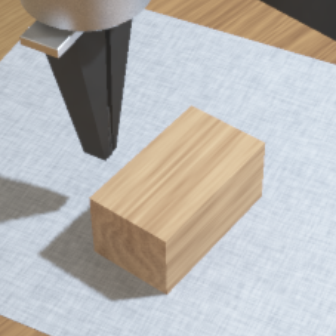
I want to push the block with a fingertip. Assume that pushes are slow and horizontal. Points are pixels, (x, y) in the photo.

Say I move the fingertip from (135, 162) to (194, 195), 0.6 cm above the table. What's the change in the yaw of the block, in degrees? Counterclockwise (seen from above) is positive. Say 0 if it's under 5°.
-16

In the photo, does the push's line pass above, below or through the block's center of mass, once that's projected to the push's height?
Above it

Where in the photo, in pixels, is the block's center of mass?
(179, 197)
